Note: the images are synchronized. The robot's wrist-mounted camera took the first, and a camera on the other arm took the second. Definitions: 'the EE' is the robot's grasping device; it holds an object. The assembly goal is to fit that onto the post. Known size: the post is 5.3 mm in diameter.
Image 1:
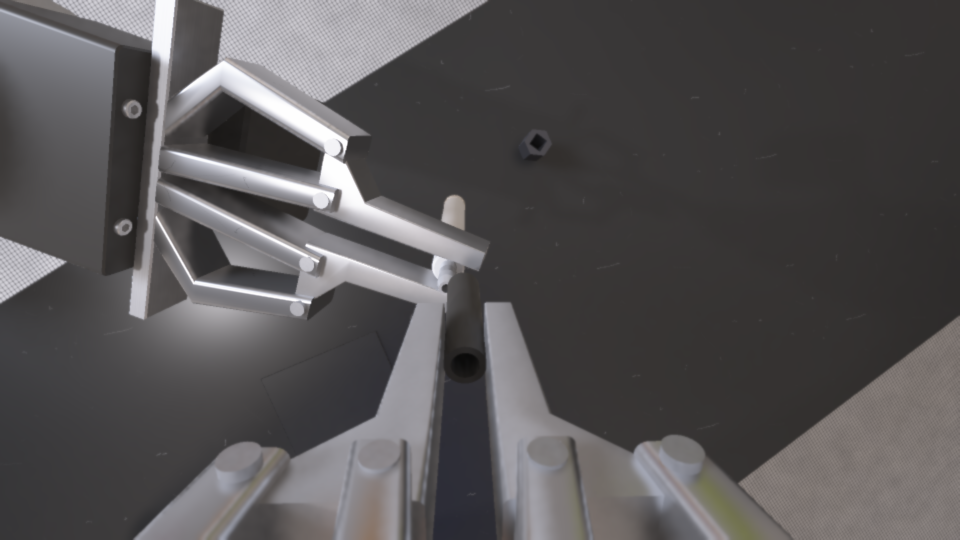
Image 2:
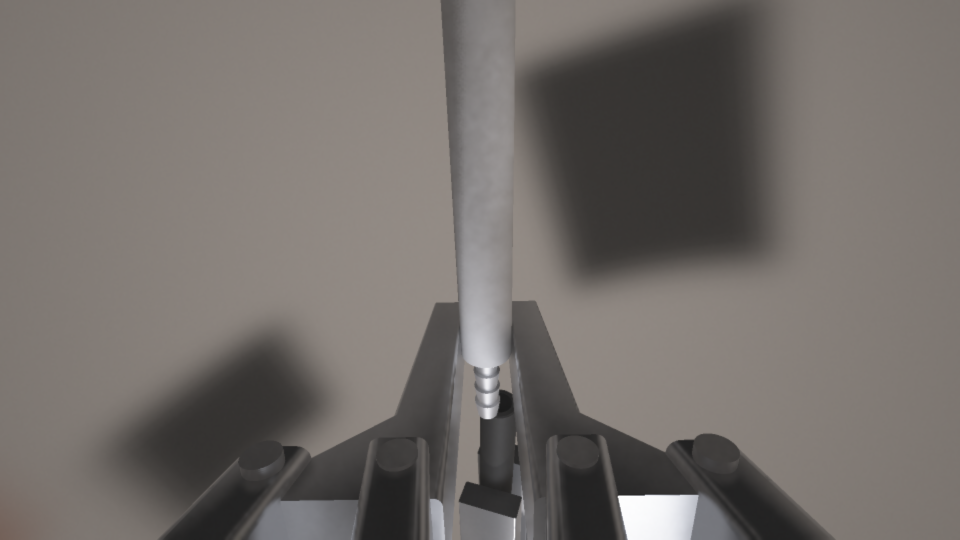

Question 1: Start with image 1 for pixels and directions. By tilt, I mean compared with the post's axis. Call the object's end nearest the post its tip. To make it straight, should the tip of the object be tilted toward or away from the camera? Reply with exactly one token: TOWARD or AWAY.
AWAY
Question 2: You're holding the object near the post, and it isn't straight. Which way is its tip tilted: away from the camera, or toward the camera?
toward
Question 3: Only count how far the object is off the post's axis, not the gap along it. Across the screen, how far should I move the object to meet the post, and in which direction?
4.5 mm to the left
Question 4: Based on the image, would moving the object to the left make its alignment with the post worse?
No
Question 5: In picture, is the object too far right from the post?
Yes
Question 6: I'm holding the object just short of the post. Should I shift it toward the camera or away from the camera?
I should shift it away from the camera.
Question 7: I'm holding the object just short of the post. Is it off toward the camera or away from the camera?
It's off toward the camera.
